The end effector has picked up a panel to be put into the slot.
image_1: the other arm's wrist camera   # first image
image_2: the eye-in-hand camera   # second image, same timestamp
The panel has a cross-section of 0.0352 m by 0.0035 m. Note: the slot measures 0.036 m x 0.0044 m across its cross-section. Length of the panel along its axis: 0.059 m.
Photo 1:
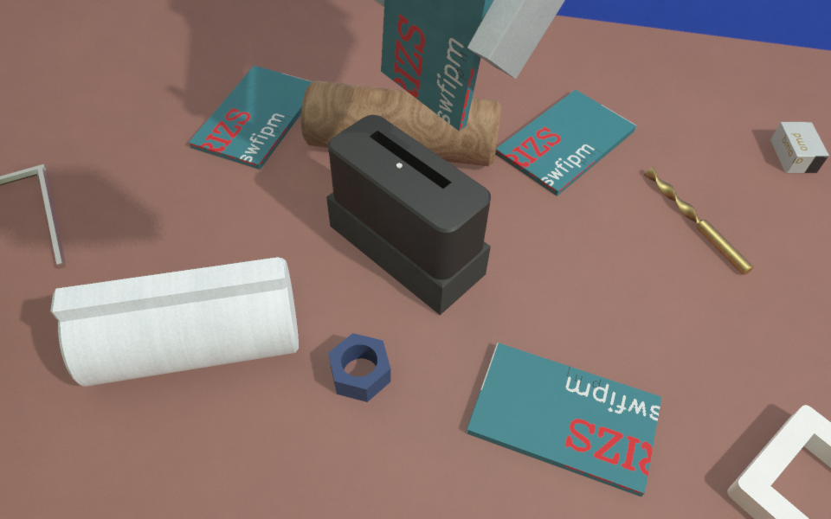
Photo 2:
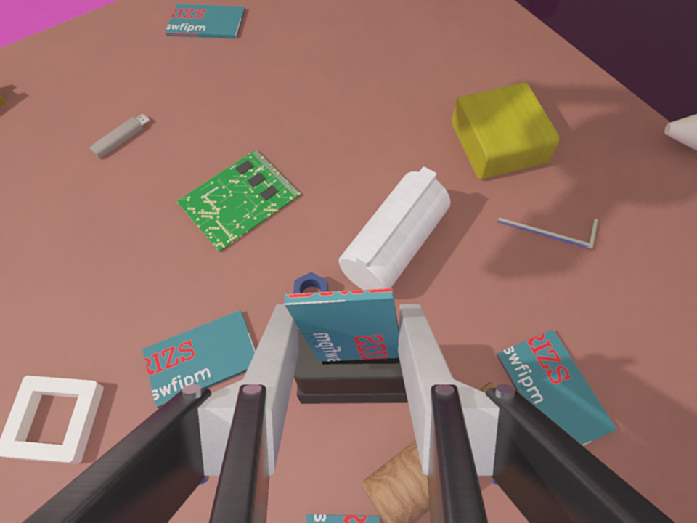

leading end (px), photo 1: (422, 98)
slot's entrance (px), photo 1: (409, 158)
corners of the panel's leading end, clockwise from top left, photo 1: (380, 71), (388, 66), (466, 126), (458, 131)
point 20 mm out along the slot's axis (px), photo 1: (410, 114)
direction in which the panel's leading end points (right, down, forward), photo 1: [-0.08, 0.53, 0.85]
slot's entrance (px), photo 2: (361, 359)
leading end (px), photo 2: (360, 355)
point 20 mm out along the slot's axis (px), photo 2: (360, 345)
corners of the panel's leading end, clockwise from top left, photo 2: (318, 353), (402, 349), (402, 357), (318, 361)
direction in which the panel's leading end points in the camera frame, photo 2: [0.14, 0.48, 0.87]
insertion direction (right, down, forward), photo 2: [0.04, 0.47, 0.88]
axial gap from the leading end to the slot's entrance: 23.4 mm
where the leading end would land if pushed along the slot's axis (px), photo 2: (361, 371)
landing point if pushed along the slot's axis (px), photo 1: (420, 150)
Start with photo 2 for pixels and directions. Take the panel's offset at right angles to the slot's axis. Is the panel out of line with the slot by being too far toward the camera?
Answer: Yes
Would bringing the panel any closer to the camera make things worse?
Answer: Yes
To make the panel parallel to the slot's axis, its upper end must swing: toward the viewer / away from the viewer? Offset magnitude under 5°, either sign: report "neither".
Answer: neither
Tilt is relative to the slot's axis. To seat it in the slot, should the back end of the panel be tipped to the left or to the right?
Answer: right
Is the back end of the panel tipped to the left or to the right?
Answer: left
